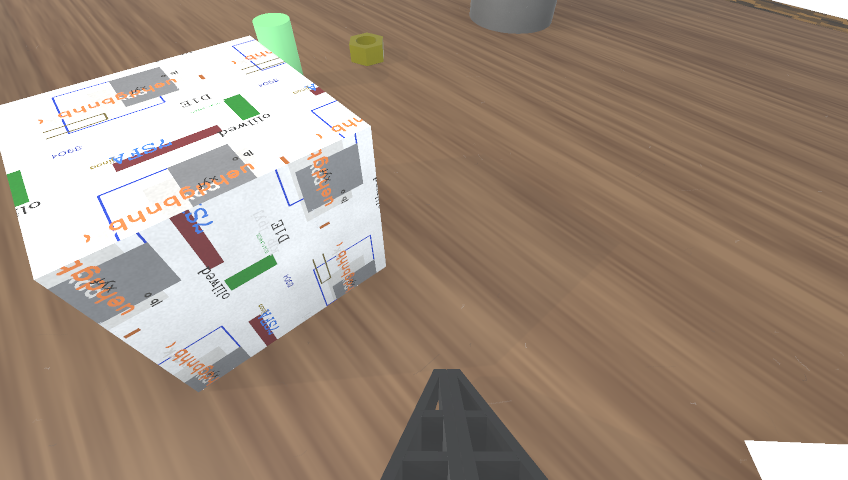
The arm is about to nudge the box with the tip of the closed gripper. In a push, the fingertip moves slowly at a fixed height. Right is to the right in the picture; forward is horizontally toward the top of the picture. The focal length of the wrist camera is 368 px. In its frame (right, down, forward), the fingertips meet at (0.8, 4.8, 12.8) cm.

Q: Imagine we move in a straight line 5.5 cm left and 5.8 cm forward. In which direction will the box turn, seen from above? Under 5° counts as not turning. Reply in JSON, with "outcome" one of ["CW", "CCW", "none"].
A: {"outcome": "CCW"}

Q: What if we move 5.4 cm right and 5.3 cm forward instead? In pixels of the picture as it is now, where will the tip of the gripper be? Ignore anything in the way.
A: (564, 257)
